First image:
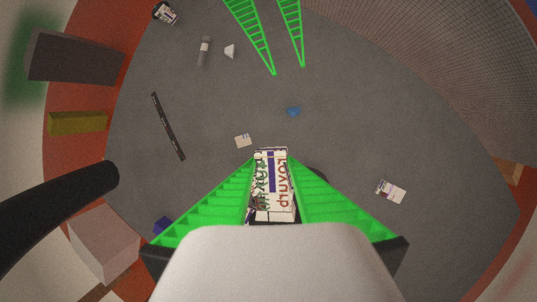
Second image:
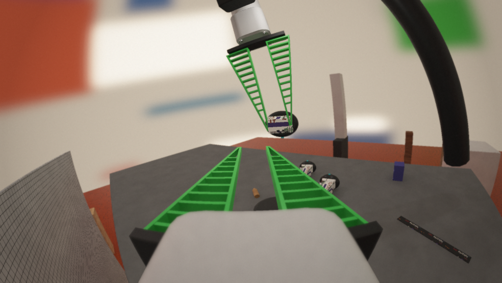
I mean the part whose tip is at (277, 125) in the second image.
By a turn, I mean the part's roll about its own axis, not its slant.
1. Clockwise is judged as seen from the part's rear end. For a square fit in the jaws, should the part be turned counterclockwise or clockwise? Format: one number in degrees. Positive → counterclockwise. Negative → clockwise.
-10

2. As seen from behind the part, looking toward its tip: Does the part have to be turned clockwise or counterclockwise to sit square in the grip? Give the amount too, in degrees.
clockwise, 10°

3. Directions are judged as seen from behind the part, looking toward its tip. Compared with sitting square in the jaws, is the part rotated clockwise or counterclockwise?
counterclockwise
